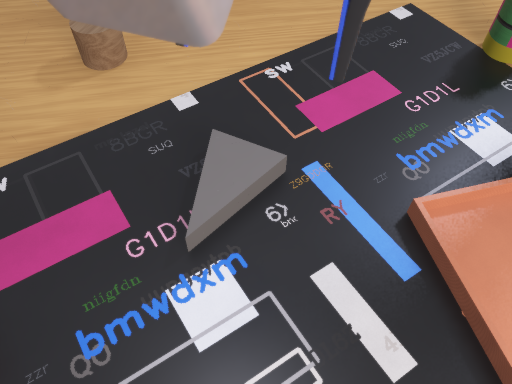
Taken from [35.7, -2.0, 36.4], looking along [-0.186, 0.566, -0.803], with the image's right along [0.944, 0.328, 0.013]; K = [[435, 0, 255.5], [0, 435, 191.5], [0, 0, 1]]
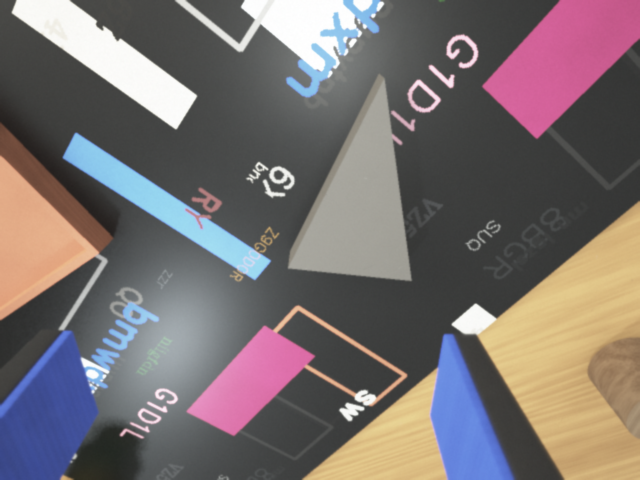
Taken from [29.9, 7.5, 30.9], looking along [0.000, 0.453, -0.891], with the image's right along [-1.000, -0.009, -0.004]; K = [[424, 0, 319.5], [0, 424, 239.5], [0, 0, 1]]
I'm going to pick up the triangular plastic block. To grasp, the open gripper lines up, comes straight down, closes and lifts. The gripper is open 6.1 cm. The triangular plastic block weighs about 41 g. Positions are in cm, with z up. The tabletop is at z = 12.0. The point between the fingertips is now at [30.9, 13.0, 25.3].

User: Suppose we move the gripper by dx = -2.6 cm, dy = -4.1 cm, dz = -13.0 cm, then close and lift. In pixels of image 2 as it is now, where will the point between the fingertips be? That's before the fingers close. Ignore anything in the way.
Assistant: [360, 63]

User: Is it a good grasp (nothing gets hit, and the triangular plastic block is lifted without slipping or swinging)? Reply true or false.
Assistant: true

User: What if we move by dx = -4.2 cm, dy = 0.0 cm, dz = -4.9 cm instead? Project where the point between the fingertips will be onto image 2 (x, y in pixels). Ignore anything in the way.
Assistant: [433, 246]

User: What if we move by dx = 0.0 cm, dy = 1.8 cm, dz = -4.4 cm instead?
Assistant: [284, 307]
